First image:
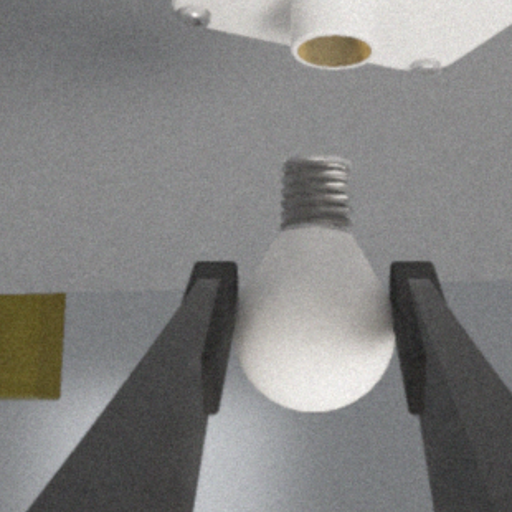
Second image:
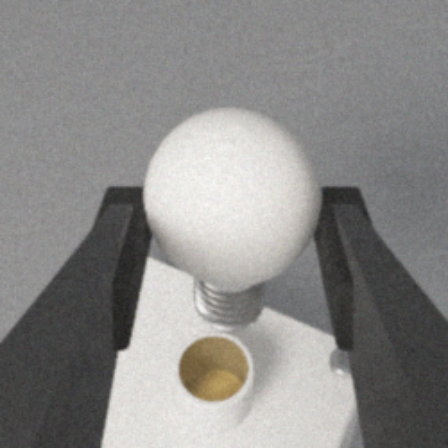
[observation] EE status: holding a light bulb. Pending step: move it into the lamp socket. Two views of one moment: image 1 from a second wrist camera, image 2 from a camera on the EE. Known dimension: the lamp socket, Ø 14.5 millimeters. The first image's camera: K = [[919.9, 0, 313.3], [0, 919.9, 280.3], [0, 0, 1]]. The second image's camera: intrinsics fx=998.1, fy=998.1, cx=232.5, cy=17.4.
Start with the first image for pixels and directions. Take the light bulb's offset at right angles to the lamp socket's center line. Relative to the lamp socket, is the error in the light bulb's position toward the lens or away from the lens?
Away from the lens
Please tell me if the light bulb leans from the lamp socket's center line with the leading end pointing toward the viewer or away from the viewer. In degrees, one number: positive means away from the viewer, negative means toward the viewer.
-2.0
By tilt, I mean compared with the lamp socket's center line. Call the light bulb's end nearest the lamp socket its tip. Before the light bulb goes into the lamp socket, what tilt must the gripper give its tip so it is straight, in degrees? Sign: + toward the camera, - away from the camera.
-2.0°
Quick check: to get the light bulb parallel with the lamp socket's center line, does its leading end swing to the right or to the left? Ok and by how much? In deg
Left, 1.0°
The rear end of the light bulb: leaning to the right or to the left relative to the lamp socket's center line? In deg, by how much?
Left, 1.0°
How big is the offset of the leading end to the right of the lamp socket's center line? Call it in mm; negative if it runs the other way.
-3.2
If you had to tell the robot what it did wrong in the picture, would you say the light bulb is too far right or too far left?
I'd say it's too far left.
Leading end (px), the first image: [317, 164]
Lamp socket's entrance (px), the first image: [334, 51]
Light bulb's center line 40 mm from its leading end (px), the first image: [312, 374]
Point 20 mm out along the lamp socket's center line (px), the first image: [334, 151]
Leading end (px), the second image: [229, 301]
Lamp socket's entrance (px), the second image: [213, 368]
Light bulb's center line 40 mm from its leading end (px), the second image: [234, 163]
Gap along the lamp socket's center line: 21.9 mm
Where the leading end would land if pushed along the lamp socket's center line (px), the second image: [229, 358]
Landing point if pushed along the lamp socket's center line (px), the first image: [317, 56]
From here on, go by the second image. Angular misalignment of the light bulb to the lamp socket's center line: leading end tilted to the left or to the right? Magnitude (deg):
Left, 1.0°
